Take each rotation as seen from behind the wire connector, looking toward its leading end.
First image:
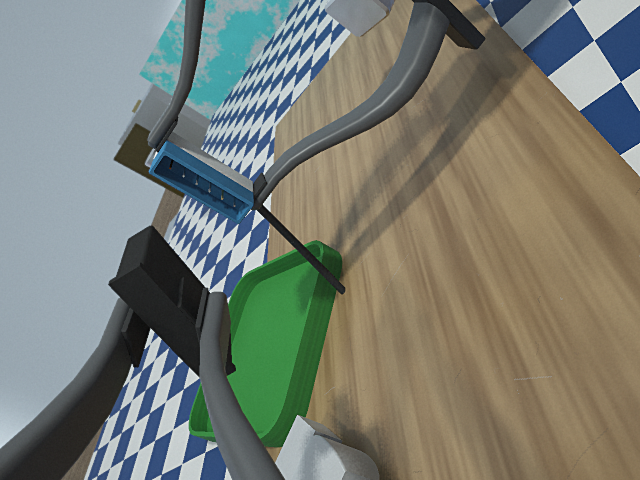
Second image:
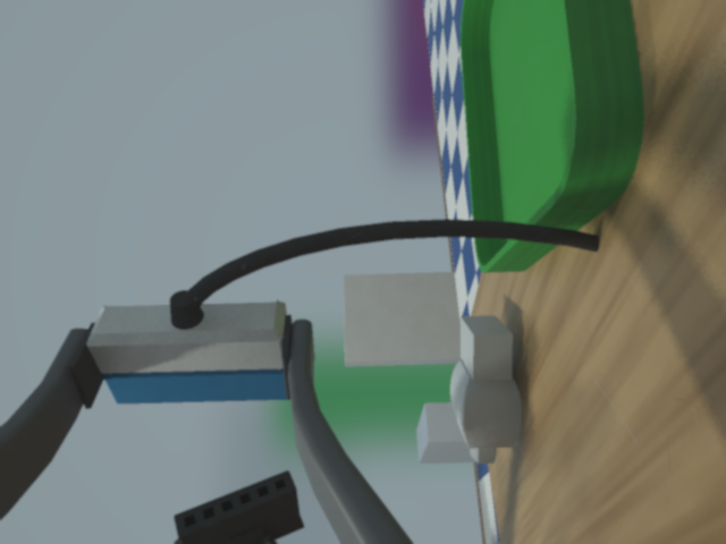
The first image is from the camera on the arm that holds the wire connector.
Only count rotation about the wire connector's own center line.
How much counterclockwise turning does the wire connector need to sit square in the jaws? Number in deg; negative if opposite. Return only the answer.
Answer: -27
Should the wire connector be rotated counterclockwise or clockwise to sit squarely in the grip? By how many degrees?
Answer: Clockwise, 27°
